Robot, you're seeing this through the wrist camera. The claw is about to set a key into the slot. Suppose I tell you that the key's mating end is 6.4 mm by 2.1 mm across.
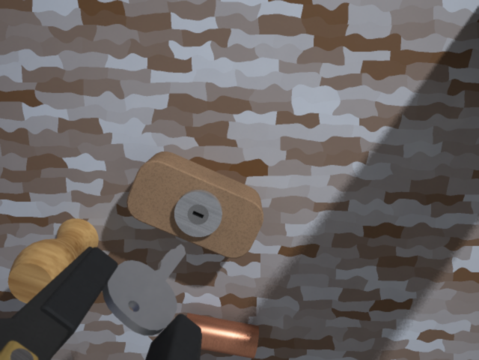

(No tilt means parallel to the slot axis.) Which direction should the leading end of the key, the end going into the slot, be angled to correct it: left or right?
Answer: left
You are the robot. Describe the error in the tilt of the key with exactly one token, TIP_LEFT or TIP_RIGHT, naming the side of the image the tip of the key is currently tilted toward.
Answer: TIP_RIGHT
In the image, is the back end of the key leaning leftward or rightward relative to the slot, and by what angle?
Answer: Leftward, 11°
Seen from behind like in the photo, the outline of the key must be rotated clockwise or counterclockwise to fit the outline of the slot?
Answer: counterclockwise
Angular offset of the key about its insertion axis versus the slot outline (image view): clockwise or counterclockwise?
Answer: clockwise
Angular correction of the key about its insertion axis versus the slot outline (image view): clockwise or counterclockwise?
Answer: counterclockwise
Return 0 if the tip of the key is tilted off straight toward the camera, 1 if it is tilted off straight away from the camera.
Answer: 0
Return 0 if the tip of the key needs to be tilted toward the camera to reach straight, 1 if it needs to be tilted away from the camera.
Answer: 1
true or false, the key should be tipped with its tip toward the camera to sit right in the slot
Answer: false
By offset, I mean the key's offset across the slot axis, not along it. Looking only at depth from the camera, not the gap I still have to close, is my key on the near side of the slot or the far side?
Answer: It's on the near side.
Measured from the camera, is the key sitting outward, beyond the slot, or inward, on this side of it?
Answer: Inward
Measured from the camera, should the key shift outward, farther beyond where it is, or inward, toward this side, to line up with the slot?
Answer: Outward
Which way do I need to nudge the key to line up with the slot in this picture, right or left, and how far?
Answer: Right, 3 mm
